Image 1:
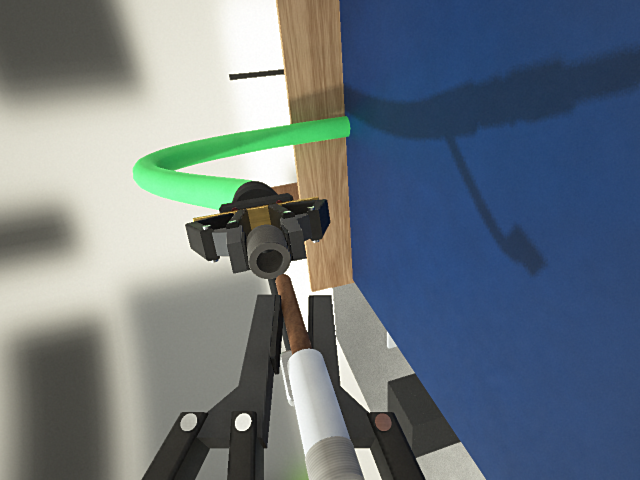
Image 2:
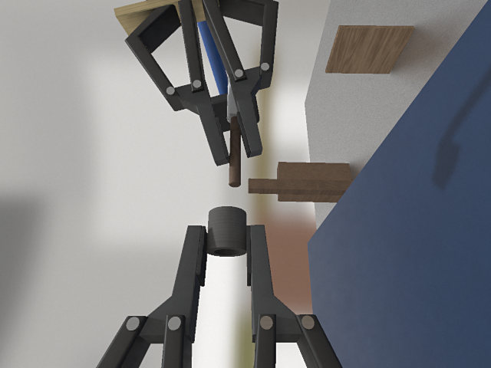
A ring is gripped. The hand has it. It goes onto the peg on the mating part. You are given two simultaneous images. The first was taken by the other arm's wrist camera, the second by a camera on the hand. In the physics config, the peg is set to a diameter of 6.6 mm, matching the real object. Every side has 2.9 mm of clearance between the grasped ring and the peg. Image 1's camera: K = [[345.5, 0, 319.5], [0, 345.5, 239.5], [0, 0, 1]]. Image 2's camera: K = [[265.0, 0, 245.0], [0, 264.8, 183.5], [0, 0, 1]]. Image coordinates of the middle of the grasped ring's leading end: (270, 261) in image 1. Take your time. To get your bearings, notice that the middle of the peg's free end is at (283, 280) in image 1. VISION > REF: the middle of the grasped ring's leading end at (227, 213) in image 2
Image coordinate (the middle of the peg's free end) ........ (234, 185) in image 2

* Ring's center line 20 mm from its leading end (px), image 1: (265, 242)
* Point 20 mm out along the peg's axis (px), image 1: (277, 257)
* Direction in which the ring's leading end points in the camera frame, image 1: [0.23, 0.43, -0.87]
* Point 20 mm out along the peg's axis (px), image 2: (234, 219)
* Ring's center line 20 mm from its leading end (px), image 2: (226, 251)
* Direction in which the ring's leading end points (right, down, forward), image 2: [-0.01, -0.88, 0.47]
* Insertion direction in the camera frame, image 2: [-0.01, -0.88, 0.47]
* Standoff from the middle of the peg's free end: 16 mm
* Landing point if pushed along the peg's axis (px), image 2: (228, 186)
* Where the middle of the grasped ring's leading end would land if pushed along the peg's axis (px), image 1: (274, 279)

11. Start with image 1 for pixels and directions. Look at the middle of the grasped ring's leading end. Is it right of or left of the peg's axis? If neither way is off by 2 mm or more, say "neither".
Left

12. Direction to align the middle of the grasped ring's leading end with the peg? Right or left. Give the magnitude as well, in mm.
Right, 4 mm

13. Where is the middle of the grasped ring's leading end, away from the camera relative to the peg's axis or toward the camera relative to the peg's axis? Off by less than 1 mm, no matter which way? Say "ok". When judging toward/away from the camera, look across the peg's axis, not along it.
Toward

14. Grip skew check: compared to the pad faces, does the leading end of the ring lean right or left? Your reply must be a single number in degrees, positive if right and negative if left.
0

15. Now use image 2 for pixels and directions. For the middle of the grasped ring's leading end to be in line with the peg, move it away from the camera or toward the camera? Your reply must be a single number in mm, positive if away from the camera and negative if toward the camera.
-1
